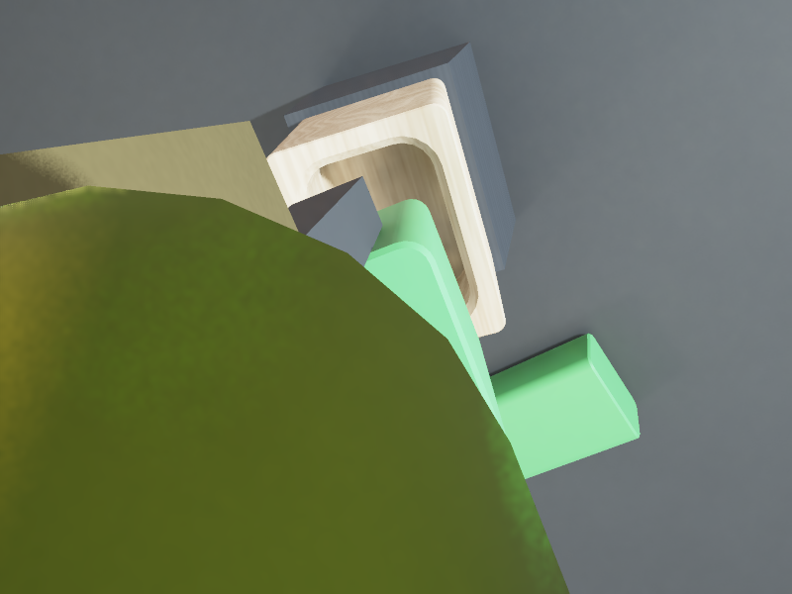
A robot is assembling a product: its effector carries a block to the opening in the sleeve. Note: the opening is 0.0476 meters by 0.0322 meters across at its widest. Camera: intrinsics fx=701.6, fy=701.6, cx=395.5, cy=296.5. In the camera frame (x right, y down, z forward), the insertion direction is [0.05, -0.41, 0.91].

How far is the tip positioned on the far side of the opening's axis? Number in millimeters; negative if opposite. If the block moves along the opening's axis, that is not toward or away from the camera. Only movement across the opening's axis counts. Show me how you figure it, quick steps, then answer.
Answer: Tip at (404, 294), opening at (389, 247)
Gap along the axis ≈ 16.0 mm
Pushed straight in, it lands at (406, 268)
Its miss has a component of 18.4 px away from the camera
Scale that way ≈ 3.75 px/mm
Offset = 18.4 / 3.75 = 4.9 mm
Answer: 4.9

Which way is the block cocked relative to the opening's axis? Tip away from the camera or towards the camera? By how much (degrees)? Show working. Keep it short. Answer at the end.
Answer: Tip at (404, 294)
10 mm back along its center line: (403, 304)
If it were straight, that would be at (402, 312)
The difference has a component of 7.8 px towards the camera
At about 4.18 px/mm, that's 7.8 / 4.18 = 1.9 mm
Its tail end leans asin(1.9 / 10) = 11° that way, so its tip points away from the camera
Answer: away, 11 degrees

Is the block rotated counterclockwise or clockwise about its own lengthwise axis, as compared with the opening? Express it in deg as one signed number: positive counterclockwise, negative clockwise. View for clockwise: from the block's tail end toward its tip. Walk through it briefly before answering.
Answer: Across its tip, its midline runs from (358, 311) to (451, 276)
Matched to the opening, that would run from (356, 308) to (452, 280)
So it's rolled about 5° counterclockwise
Answer: 5
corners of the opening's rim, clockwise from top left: (295, 175), (424, 136), (477, 314), (359, 345)
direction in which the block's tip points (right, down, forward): [0.03, -0.23, 0.97]
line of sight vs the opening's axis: 20 degrees
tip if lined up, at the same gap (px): (385, 272)
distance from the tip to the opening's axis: 6.9 mm
